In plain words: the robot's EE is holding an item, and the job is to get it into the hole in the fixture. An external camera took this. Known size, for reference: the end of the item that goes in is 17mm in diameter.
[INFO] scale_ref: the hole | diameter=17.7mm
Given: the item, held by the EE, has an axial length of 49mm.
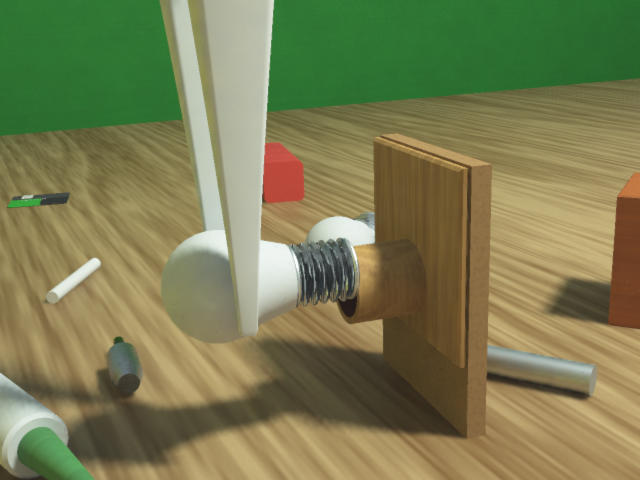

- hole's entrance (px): [345, 285]
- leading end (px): [349, 268]
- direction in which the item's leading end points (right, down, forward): [0.94, -0.12, 0.31]
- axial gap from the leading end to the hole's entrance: 1.3 mm
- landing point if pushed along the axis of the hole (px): [353, 267]
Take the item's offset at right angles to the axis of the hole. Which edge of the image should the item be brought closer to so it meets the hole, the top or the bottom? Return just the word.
bottom
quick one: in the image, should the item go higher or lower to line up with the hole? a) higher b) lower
b
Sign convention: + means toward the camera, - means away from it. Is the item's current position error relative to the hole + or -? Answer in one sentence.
The error is +.
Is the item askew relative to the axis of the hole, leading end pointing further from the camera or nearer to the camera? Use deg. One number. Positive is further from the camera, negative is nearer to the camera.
0
